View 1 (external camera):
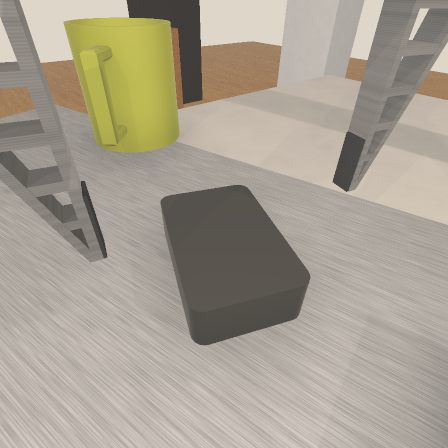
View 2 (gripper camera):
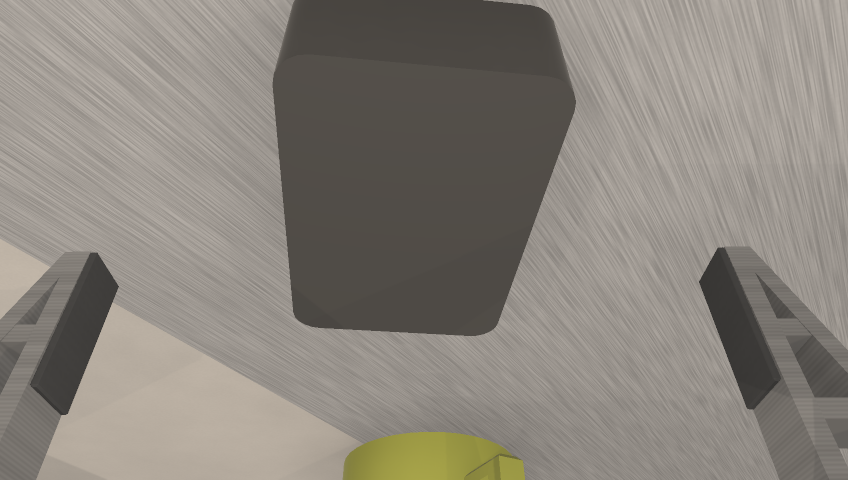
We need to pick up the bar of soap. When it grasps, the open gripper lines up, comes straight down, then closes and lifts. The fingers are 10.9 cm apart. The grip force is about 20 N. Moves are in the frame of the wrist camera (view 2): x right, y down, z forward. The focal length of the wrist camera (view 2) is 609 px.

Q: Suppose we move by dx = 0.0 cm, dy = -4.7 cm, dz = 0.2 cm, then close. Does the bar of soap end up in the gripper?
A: No.

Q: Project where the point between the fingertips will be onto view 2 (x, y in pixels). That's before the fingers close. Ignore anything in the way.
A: [407, 9]

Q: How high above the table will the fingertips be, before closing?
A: 1.1 cm

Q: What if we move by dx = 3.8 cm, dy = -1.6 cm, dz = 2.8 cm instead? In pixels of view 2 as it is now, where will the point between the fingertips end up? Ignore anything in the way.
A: [580, 190]

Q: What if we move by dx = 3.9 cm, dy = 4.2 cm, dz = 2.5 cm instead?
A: [588, 452]

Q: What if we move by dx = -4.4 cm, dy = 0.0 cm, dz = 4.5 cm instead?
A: [242, 259]

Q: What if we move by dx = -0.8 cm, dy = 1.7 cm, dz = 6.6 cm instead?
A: [385, 316]

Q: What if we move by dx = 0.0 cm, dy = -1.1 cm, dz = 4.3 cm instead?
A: [412, 216]

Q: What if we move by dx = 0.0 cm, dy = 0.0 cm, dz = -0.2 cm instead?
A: [406, 267]

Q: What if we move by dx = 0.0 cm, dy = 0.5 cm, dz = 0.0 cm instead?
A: [408, 292]
